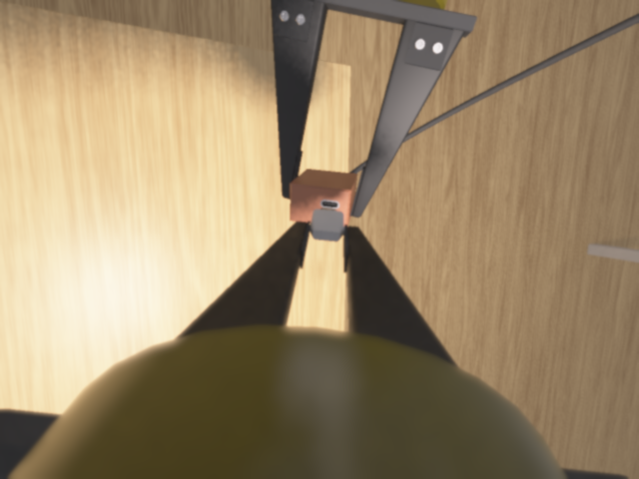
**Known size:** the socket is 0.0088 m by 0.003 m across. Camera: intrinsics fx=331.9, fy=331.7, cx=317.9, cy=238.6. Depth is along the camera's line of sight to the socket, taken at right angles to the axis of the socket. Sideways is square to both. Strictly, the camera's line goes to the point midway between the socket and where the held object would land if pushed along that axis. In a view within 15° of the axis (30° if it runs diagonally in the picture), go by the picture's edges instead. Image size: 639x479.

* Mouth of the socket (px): [329, 204]
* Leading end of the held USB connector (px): [328, 210]
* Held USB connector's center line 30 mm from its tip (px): [326, 235]
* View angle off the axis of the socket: 20°
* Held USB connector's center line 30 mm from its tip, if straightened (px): [316, 233]
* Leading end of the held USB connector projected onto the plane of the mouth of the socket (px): [333, 201]
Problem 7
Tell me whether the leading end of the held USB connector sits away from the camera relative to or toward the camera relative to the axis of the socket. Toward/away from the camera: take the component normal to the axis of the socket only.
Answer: Toward
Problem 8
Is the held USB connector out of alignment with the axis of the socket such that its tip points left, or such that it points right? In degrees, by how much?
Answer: Left, 8°
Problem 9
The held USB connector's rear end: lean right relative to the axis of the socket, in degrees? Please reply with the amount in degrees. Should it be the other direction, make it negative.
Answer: 8
